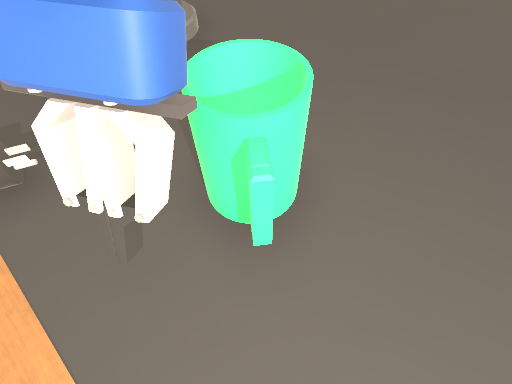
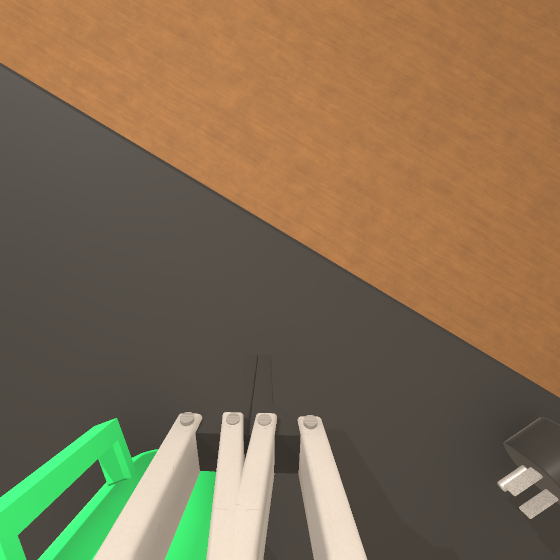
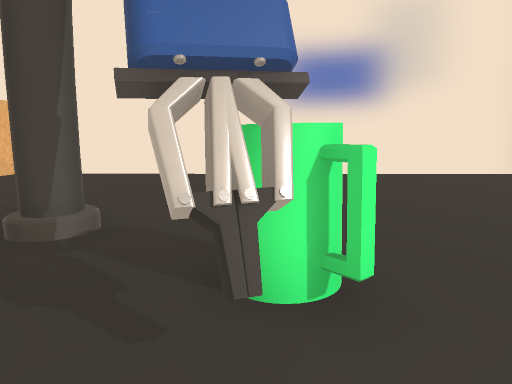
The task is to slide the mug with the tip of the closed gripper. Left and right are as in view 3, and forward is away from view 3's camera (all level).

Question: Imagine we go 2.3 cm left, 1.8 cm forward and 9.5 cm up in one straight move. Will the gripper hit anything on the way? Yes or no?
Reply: No
